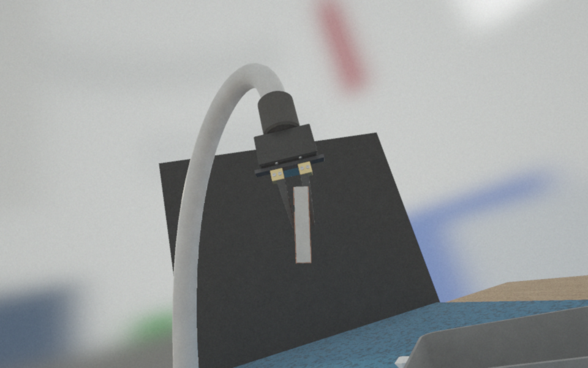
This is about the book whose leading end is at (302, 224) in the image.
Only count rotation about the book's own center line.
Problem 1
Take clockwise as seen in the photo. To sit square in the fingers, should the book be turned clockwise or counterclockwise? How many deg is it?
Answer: 11 degrees counterclockwise
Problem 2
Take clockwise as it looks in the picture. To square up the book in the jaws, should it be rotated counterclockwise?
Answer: Yes
